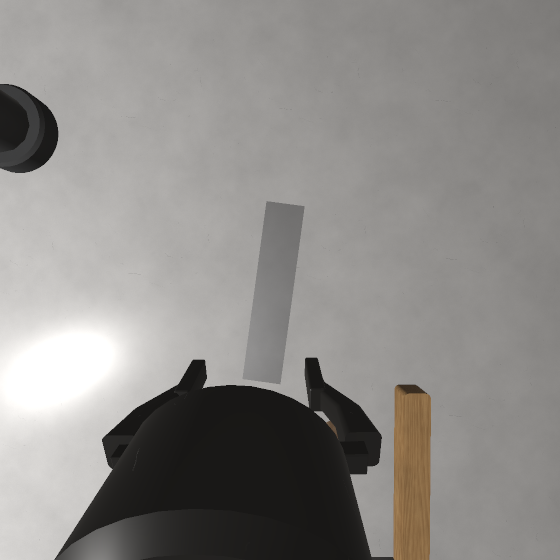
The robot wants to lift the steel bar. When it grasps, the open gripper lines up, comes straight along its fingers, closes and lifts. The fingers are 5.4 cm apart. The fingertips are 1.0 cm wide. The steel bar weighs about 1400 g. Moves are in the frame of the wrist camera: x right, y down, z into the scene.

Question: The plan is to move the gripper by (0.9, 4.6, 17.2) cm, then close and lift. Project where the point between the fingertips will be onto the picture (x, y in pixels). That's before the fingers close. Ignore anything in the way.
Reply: (276, 358)

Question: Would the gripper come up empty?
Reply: Yes

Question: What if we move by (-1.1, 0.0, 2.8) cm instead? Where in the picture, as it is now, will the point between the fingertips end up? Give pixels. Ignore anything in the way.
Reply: (243, 353)

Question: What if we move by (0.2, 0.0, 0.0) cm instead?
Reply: (259, 368)

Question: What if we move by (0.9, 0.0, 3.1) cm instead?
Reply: (273, 352)
